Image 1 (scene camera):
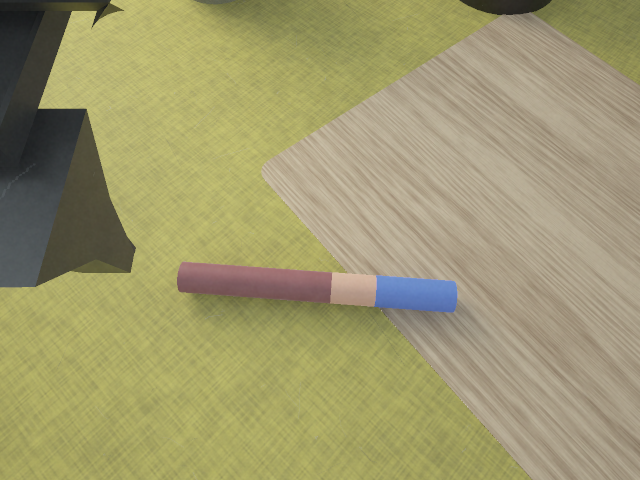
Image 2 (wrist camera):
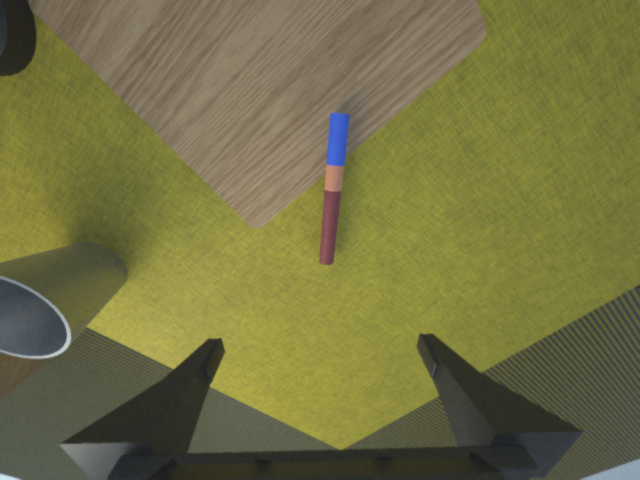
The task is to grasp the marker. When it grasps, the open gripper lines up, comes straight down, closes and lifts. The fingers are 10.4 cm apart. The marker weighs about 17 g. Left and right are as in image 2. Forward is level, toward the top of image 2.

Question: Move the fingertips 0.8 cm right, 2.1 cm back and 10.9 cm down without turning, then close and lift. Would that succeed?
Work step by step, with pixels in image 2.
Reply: Open fingertips: (275, 269) and (377, 267)
Their height above the table: 2.4 cm
Way in: clear.
Between the pads: nothing. They close 0.8 cm short of it.
Answer: No.

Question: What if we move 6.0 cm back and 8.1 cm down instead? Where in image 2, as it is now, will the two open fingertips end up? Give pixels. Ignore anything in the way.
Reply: (266, 318) and (372, 316)

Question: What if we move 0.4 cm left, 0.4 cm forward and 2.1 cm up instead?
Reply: (195, 378) and (430, 372)

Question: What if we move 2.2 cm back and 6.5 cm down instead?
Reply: (257, 298) and (381, 295)

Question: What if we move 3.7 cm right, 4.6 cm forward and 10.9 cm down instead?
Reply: (302, 205) and (417, 203)
